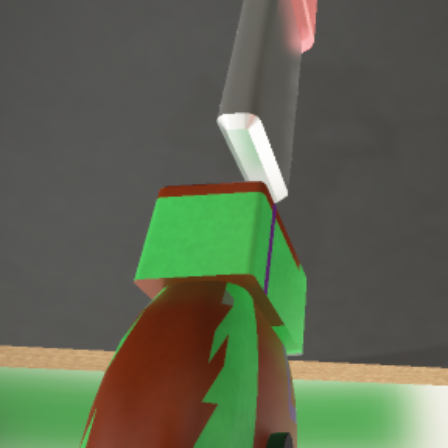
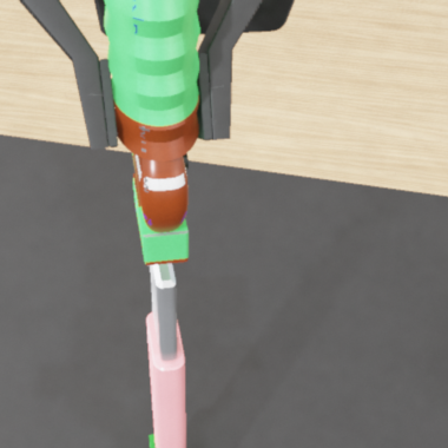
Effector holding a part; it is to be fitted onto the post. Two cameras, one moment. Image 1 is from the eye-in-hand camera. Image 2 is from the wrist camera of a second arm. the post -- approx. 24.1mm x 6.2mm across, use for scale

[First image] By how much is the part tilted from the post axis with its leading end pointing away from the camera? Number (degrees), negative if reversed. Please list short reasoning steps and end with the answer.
Leading end at (244, 239)
20 mm back along its center line: (219, 407)
If it were straight, that would be at (219, 407)
The difference has a component of 0.0 px further from the camera
At about 1.83 px/mm, that's 0.0 / 1.83 = 0.0 mm
Its tail end leans asin(0.0 / 20) = 0° that way
Final answer: 0

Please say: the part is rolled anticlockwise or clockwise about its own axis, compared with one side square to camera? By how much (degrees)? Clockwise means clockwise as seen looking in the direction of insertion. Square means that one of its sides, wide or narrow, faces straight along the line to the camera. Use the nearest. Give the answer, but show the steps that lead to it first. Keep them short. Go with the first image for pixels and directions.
Across its leading end, its midline runs from (198, 242) to (289, 236)
Square to the camera, that would run from (196, 235) to (290, 243)
So it's rolled about 18° anticlockwise
Final answer: anticlockwise, 18°

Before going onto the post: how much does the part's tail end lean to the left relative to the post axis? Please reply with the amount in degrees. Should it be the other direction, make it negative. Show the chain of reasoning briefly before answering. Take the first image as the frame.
Leading end at (244, 239)
20 mm back along its center line: (219, 407)
If it were straight, that would be at (219, 407)
The difference has a component of 0.0 px to the right
At about 9.04 px/mm, that's 0.0 / 9.04 = 0.0 mm
Its tail end leans asin(0.0 / 20) = 0° that way
Final answer: 0

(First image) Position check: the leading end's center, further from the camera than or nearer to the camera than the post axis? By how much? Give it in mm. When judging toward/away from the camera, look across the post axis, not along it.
0.0 mm
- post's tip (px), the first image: (254, 169)
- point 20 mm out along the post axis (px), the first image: (234, 304)
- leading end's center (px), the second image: (160, 230)
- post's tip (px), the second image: (161, 258)
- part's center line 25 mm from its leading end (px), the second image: (157, 162)
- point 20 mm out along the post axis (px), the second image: (159, 208)
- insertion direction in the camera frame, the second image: [-0.04, 0.67, 0.75]
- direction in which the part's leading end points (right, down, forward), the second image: [-0.04, 0.67, 0.75]
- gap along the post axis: 11.3 mm
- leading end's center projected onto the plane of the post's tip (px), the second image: (161, 258)
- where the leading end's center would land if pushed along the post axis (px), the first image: (254, 169)
